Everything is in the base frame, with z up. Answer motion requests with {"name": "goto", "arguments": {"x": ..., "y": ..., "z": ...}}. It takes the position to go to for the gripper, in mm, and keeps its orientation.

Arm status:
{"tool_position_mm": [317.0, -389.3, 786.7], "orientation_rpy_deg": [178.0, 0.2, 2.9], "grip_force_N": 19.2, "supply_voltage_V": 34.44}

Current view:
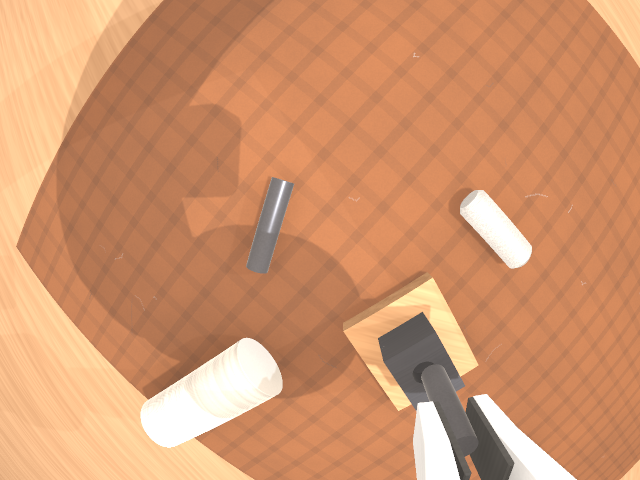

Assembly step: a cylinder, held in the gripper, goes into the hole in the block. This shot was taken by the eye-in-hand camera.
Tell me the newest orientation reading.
[178.0, 0.2, 2.9]
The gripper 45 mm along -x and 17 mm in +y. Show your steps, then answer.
Now at [317.0, -389.3, 786.7]
Move by [-45.0, 17.0, 0.0]
x: 317.0 - 45.0 = 272.0
y: -389.3 + 17.0 = -372.3
z: 786.7 + 0.0 = 786.7
=> {"name": "goto", "arguments": {"x": 272.0, "y": -372.3, "z": 786.7}}
